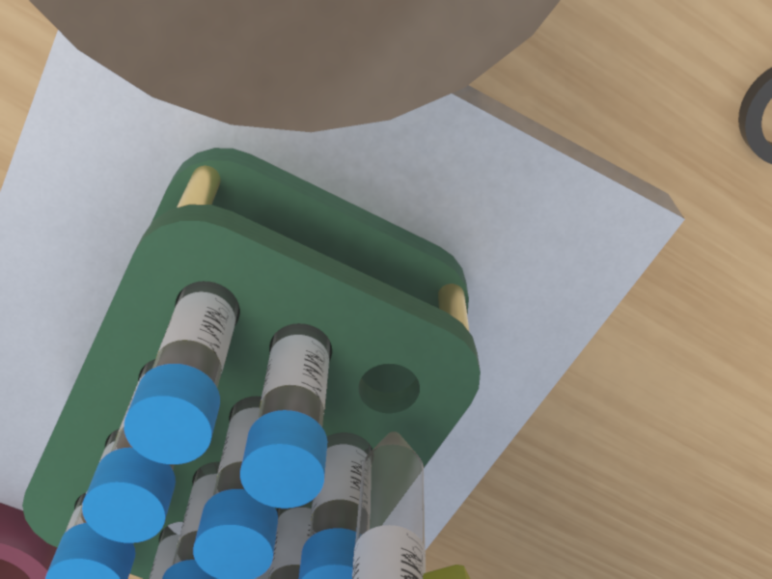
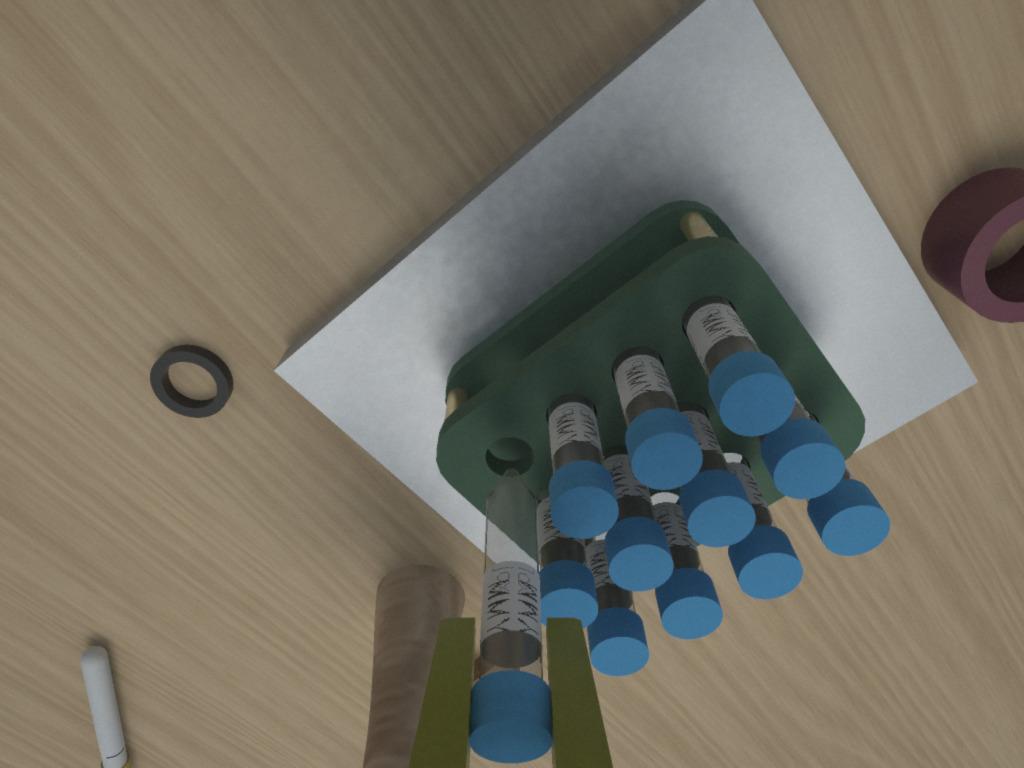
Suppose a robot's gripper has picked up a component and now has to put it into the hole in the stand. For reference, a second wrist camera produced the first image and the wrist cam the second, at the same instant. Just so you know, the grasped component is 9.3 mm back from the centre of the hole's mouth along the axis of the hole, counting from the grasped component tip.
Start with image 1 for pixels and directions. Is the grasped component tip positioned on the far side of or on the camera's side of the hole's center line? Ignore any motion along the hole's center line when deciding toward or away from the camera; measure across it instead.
Far side

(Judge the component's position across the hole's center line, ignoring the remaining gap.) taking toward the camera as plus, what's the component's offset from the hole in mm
-2.9 mm

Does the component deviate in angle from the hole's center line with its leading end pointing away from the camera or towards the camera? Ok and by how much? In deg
Away, 5°

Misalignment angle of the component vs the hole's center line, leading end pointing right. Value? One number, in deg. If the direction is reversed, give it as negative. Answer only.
2

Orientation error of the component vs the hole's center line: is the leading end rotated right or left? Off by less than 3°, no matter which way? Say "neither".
neither
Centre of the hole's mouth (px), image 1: x=389, y=388
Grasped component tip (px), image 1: x=393, y=437
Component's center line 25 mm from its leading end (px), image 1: x=390, y=543
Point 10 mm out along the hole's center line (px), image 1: x=389, y=426
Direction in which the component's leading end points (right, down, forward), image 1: [0.03, -0.43, 0.90]
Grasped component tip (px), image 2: x=511, y=472
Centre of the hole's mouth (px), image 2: x=509, y=457
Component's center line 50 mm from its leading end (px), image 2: x=510, y=708
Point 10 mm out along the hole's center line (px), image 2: x=509, y=486
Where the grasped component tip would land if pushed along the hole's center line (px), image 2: x=511, y=445
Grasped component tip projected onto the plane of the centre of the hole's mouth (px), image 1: x=393, y=402
